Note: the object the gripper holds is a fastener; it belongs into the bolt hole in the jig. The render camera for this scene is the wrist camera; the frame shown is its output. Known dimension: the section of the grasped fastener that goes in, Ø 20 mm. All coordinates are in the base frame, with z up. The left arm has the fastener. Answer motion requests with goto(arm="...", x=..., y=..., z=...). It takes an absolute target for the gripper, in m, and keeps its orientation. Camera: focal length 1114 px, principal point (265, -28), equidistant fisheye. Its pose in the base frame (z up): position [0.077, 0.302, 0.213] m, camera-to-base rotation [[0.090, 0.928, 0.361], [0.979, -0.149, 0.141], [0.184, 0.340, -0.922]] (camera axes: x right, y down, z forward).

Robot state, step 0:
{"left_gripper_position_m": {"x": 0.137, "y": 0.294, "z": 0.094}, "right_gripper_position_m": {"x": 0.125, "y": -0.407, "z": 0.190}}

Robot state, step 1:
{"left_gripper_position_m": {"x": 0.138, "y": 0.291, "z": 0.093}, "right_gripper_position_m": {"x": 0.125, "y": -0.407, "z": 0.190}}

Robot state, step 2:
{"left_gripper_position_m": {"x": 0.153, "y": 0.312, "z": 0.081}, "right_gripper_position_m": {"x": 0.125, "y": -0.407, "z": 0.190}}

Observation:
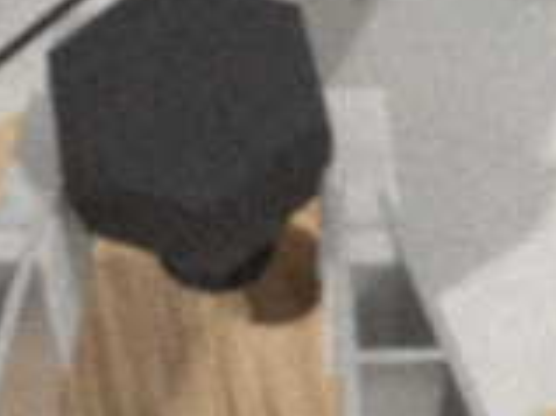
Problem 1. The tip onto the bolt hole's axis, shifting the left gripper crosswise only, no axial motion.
goto(arm="left", x=0.152, y=0.322, z=0.079)
